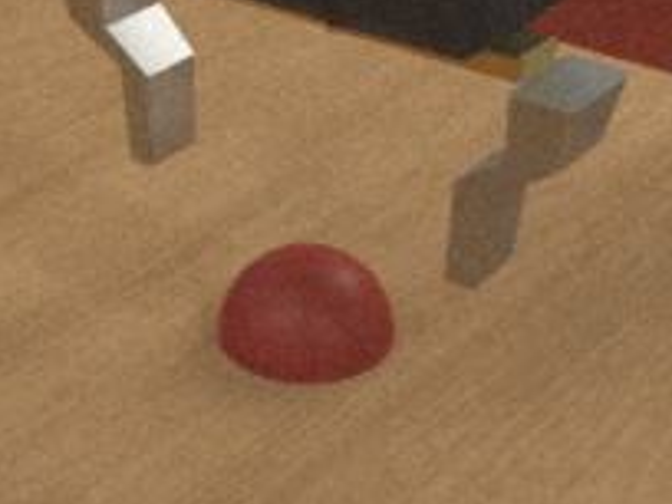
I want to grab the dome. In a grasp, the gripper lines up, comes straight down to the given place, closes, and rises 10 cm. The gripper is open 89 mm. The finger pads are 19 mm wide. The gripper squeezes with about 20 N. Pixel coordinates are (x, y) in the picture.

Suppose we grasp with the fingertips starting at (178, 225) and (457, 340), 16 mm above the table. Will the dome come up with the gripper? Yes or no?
No
